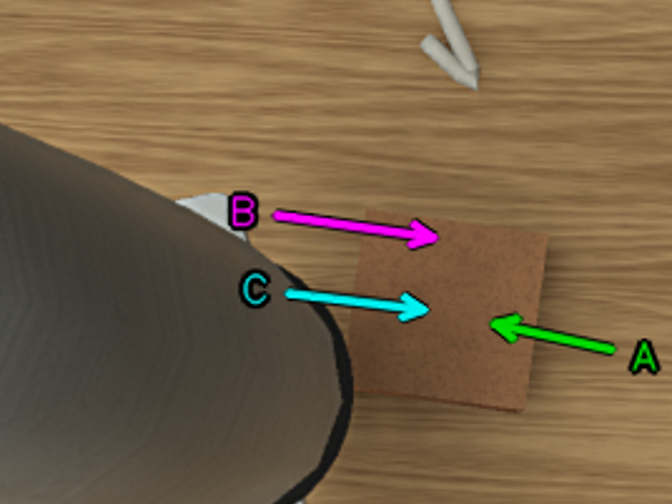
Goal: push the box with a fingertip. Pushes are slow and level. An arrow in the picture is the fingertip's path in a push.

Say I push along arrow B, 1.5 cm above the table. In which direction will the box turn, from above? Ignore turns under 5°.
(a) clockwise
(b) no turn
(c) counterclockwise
a
